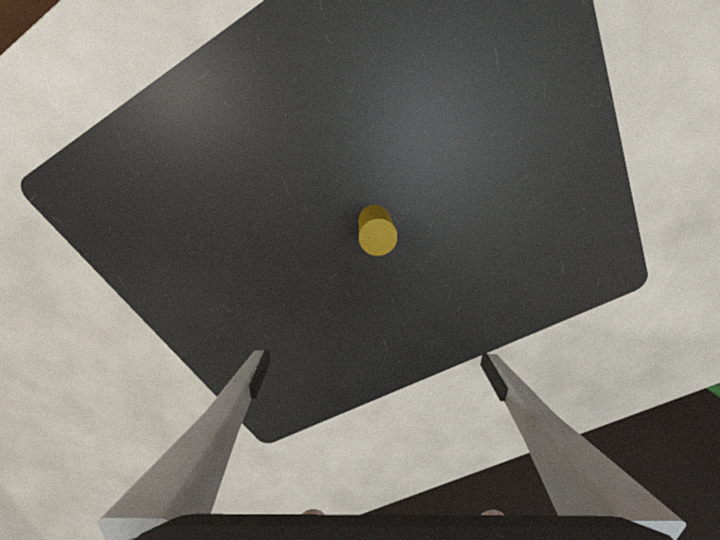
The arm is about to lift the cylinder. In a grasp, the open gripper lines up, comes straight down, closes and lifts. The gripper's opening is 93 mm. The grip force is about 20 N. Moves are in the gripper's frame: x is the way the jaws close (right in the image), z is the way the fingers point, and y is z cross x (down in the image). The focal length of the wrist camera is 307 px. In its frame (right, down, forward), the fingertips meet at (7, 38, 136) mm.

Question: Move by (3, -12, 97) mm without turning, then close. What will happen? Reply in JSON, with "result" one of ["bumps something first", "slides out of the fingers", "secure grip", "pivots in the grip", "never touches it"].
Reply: {"result": "never touches it"}

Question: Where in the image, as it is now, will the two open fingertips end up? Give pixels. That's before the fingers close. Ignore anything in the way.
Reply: (307, 254) and (437, 257)

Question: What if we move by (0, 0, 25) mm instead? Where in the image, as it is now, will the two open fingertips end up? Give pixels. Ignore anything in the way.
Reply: (283, 324) and (462, 326)

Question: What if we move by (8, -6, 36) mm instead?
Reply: (301, 303) and (472, 306)

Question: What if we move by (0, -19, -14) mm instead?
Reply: (256, 338) and (502, 342)

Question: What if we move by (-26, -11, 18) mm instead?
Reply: (223, 312) and (417, 315)
